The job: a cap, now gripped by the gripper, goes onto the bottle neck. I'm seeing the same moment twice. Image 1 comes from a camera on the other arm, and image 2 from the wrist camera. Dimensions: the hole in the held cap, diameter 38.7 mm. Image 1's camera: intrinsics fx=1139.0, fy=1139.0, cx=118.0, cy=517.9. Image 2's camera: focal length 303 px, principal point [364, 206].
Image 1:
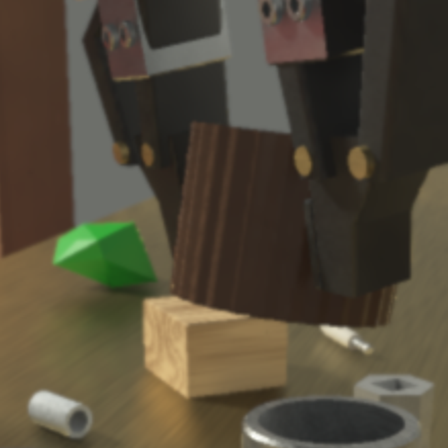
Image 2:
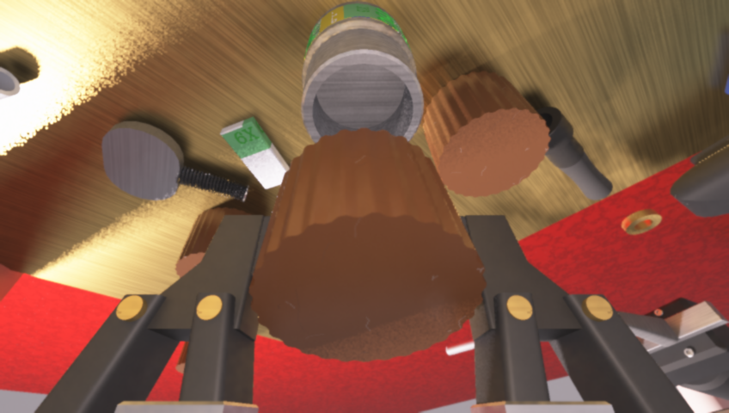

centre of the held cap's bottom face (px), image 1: [278, 305]
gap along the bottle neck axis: 25.3 mm
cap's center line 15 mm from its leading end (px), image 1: [291, 228]
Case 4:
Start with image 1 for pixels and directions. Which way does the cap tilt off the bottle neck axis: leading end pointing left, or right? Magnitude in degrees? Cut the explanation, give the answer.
8° left
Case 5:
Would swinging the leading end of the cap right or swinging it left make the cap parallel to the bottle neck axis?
right
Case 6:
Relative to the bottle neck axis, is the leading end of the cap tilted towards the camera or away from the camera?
towards
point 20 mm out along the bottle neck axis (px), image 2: [367, 155]
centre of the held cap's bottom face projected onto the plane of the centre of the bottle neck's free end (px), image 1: [275, 427]
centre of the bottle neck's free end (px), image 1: [331, 420]
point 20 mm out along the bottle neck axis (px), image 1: [335, 326]
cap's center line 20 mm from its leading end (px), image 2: [365, 258]
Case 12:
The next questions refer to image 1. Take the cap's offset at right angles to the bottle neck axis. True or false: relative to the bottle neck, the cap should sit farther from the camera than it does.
True
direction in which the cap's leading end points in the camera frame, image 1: [-0.12, 0.94, 0.33]
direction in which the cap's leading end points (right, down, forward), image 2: [-0.05, -0.60, 0.80]
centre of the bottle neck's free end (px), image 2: [363, 115]
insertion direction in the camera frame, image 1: [0.03, 0.92, 0.39]
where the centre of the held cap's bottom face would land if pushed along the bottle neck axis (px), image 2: [357, 149]
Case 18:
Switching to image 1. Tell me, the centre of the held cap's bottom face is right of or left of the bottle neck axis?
left
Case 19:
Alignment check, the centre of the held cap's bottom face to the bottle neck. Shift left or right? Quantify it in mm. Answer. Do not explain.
11.3 mm right
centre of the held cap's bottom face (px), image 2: [361, 204]
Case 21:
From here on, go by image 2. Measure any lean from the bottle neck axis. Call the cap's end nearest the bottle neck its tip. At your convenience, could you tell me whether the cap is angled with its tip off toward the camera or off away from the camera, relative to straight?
Away
